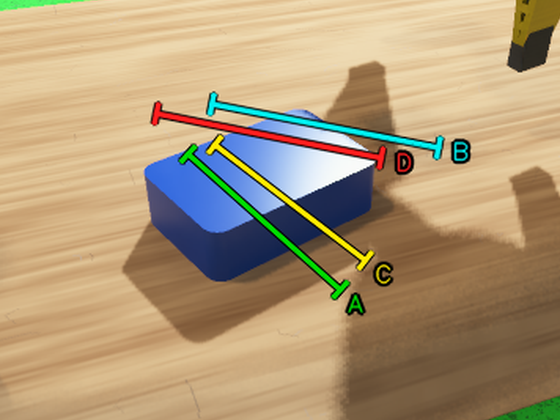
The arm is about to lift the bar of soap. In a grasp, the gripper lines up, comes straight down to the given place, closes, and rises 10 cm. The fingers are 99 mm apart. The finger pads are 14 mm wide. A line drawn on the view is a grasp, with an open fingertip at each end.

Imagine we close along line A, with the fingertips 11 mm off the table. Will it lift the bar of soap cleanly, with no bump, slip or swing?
Yes.
